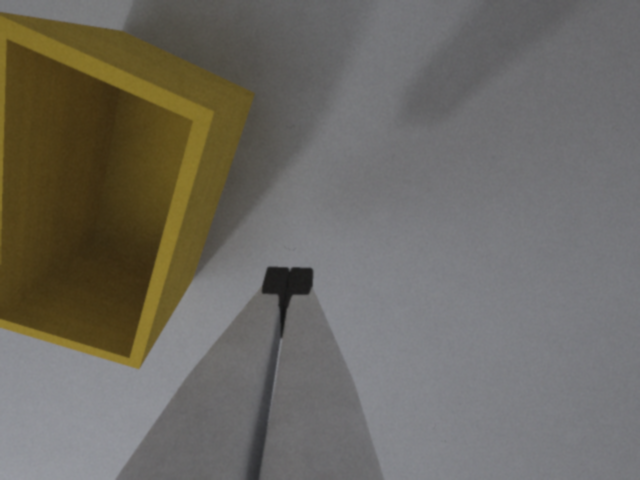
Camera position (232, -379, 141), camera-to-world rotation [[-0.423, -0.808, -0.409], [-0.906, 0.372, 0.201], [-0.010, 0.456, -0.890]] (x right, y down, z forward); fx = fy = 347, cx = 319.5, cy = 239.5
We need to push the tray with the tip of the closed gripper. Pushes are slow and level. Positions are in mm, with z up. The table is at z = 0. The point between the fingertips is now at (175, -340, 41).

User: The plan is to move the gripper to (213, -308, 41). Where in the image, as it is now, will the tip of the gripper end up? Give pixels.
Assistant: (149, 227)

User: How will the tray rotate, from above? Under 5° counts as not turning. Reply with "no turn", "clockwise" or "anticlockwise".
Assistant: no turn
